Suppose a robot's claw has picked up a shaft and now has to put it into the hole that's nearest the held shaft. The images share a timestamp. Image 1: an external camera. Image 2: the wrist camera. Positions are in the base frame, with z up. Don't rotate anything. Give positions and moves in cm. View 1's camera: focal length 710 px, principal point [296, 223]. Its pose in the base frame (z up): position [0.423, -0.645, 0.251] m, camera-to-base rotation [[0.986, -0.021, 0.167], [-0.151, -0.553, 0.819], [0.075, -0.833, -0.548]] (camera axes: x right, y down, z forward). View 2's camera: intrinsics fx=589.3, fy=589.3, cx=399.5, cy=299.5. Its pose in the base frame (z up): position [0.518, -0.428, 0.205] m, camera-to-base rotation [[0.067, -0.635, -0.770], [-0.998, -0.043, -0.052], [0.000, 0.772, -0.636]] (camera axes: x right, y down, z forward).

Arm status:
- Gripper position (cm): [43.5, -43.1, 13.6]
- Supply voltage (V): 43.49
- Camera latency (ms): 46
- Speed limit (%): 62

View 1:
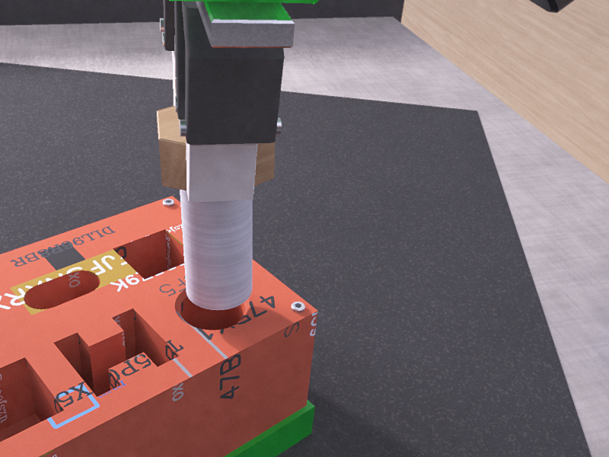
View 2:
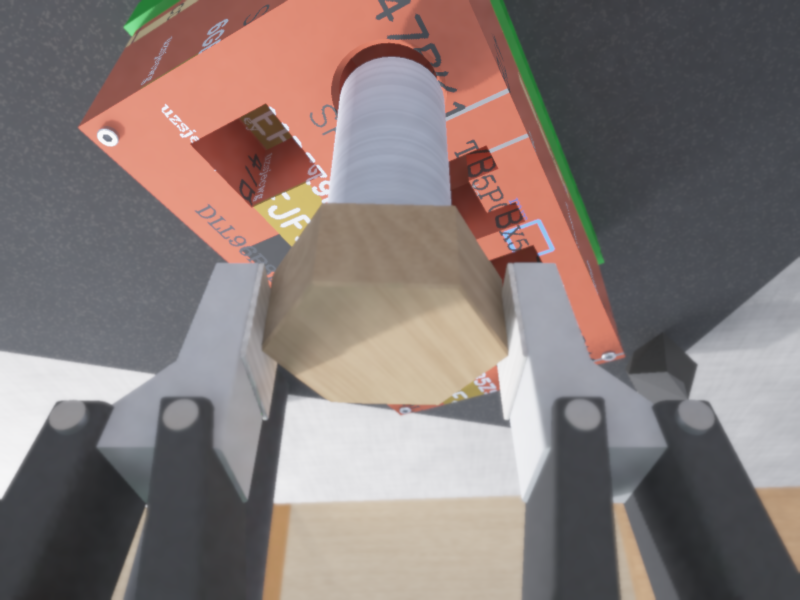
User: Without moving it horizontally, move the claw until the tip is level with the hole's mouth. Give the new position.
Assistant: [43.5, -43.1, 12.8]
